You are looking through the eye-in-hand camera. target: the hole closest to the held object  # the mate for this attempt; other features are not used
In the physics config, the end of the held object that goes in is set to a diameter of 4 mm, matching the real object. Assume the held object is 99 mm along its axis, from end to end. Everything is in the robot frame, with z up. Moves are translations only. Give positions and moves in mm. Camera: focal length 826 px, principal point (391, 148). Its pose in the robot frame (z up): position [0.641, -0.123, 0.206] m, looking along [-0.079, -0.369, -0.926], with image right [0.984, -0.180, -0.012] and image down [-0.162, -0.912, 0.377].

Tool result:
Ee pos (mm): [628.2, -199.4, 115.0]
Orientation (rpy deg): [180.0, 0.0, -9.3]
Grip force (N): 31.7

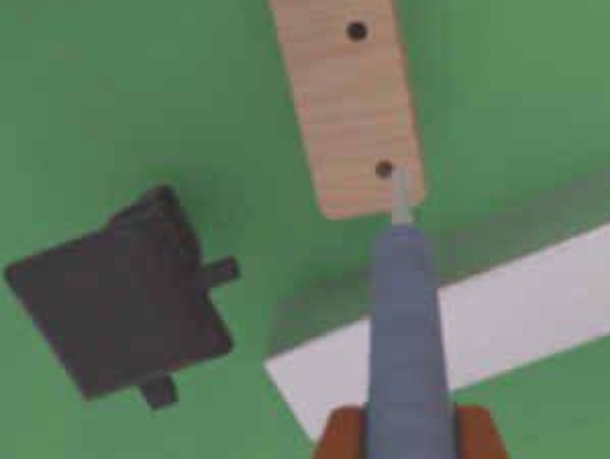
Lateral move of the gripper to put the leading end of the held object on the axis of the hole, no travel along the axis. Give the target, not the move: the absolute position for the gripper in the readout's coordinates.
[624.5, -201.0, 115.0]
